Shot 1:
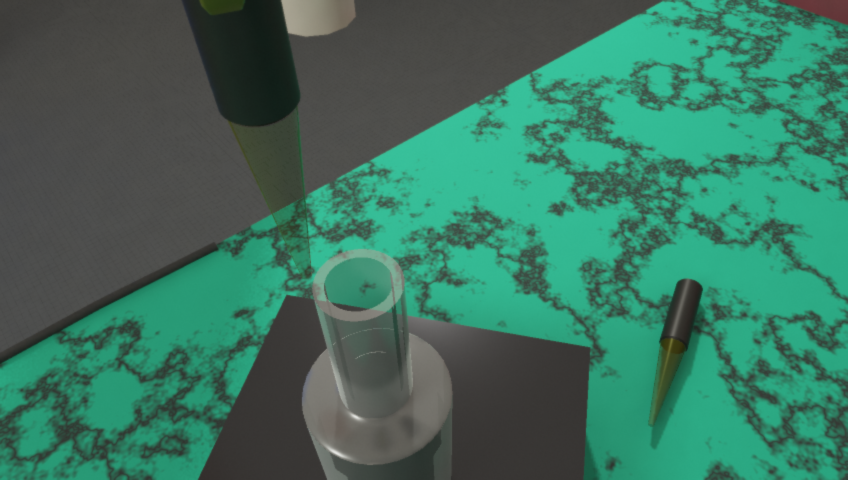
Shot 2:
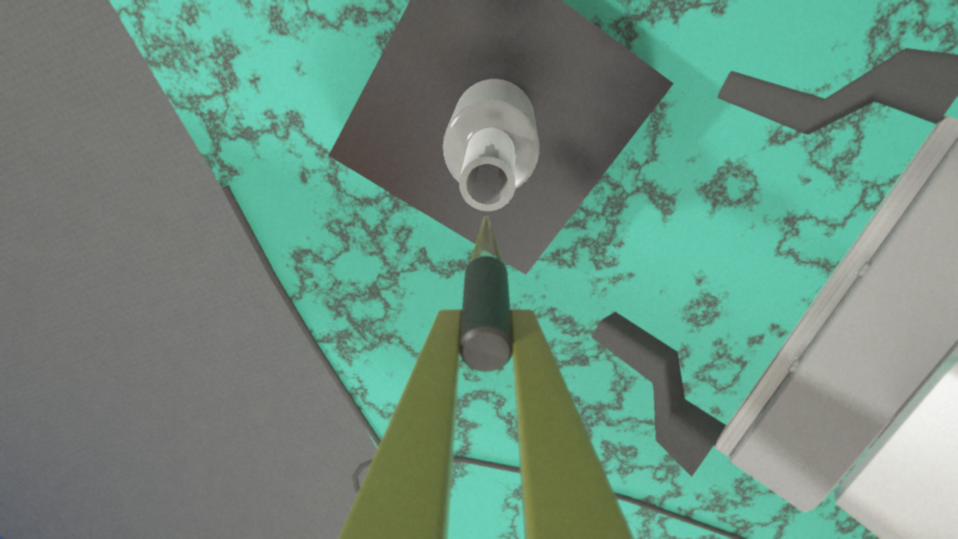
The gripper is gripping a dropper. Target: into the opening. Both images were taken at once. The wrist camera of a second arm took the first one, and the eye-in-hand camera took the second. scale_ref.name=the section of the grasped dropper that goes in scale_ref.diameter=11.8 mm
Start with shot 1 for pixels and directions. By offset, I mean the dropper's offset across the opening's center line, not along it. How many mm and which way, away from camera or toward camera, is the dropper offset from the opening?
0.7 mm toward the camera.

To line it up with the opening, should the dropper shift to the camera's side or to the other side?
the other side

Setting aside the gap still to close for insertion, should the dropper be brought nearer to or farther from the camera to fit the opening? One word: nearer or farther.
farther

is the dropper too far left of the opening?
yes

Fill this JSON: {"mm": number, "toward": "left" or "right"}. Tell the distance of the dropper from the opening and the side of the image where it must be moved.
{"mm": 10.9, "toward": "right"}

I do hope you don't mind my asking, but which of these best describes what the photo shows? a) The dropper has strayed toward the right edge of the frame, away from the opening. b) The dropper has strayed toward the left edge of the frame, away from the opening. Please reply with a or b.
b

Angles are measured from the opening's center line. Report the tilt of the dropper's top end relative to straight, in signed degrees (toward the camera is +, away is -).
+2°

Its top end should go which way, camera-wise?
Away from the camera.
